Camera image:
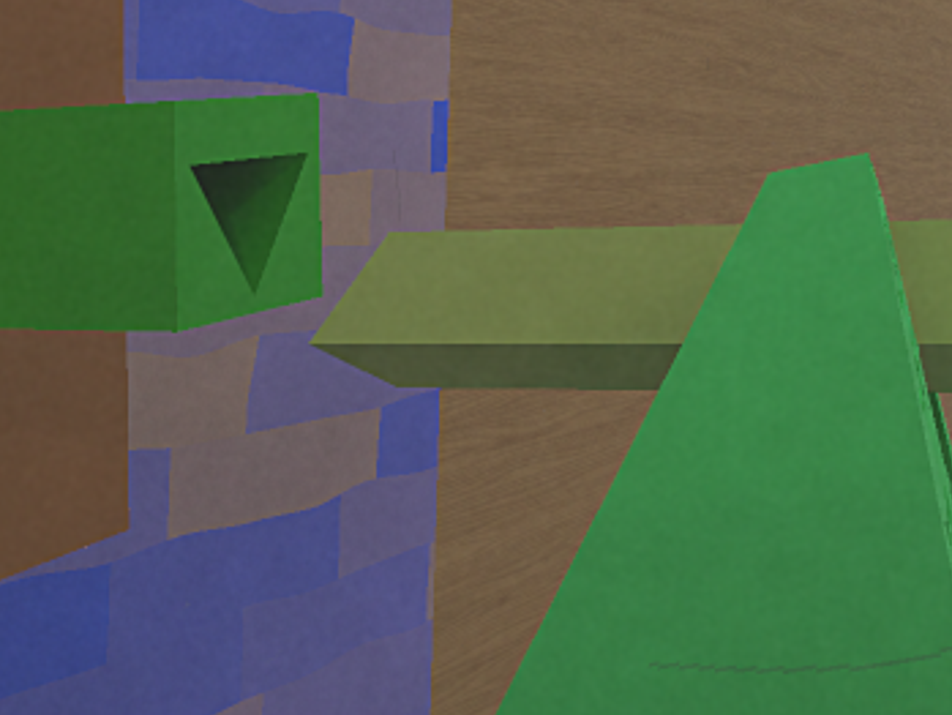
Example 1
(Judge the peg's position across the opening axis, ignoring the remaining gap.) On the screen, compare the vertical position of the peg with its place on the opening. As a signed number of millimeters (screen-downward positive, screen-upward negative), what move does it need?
-8.0 mm

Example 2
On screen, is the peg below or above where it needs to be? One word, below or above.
below

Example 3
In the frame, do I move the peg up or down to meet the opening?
up

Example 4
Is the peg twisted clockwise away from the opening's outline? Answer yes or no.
No

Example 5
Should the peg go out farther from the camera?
Yes

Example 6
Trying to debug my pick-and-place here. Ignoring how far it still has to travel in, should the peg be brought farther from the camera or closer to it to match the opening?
Farther

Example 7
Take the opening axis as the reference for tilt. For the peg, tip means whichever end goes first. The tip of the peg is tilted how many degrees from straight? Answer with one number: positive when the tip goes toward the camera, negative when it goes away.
+6°

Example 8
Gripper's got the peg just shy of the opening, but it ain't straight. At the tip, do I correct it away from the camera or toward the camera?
Away
